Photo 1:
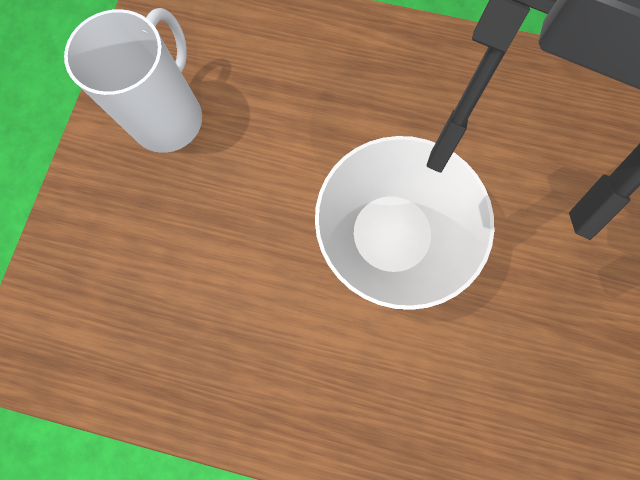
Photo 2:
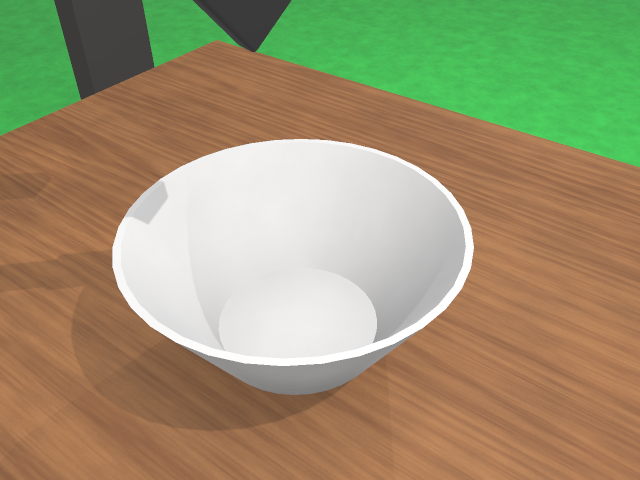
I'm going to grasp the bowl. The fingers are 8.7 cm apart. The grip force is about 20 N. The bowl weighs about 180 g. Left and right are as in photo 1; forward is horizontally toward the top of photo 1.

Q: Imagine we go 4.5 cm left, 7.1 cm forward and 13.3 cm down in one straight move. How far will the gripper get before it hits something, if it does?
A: About 10.9 cm
